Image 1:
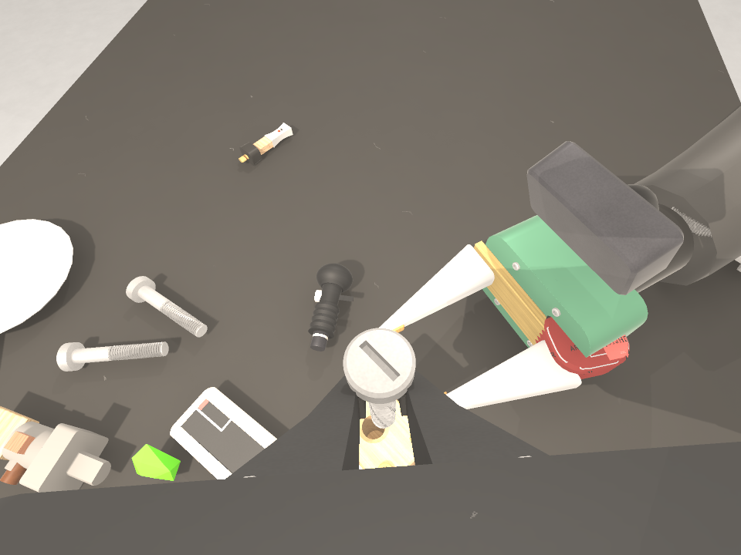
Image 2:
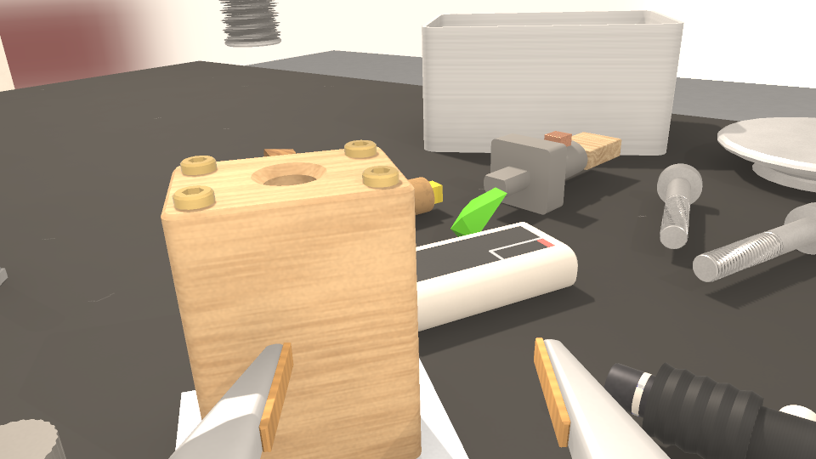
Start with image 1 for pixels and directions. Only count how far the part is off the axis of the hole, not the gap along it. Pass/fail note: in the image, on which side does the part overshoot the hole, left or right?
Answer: Right
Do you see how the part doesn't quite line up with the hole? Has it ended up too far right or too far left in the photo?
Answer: It's ended up too far right.
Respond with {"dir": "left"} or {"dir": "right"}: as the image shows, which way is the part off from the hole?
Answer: {"dir": "right"}
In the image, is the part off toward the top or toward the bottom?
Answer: Bottom
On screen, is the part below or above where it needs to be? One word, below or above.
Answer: below
